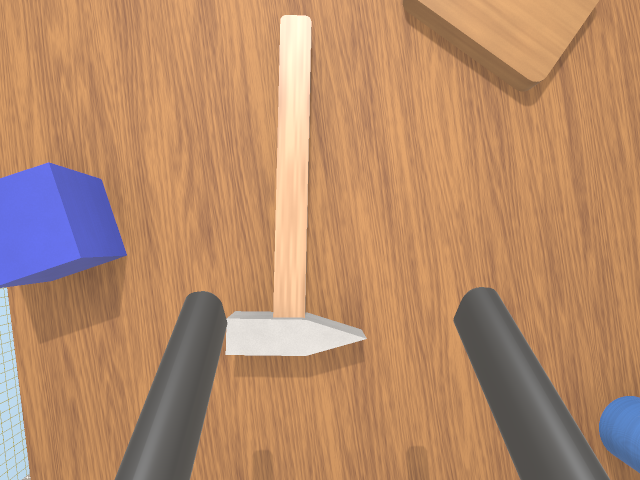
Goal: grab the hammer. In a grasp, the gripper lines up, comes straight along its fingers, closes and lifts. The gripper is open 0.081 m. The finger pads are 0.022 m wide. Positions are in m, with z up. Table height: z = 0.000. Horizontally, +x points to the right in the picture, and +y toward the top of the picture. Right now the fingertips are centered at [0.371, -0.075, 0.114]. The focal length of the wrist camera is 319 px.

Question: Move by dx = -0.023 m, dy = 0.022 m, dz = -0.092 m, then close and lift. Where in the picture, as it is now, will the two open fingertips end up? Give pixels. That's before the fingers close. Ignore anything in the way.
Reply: [229, 245] and [355, 244]

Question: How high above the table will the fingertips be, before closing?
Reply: 0.022 m

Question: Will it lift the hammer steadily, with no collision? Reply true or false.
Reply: false

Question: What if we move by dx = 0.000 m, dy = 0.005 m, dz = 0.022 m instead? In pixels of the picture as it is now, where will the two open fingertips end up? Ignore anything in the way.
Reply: [204, 307] and [490, 303]

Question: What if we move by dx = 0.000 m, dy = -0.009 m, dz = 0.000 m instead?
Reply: [225, 335] and [455, 331]

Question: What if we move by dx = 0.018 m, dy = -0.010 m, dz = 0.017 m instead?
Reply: [272, 351] and [540, 346]
